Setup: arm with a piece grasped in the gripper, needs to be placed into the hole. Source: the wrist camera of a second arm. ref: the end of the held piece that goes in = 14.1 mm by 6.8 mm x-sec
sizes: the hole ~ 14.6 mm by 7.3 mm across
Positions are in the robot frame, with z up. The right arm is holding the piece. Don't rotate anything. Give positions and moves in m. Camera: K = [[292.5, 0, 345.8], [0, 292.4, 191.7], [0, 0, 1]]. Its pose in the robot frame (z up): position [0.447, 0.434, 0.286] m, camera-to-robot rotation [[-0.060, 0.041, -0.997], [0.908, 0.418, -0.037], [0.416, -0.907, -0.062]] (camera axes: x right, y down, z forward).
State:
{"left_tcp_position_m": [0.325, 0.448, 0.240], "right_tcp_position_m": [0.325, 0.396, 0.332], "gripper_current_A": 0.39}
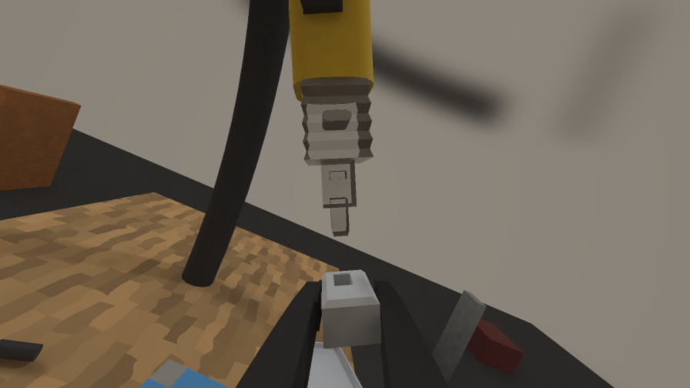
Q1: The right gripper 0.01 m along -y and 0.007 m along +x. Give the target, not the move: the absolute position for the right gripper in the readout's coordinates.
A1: [0.332, 0.386, 0.332]
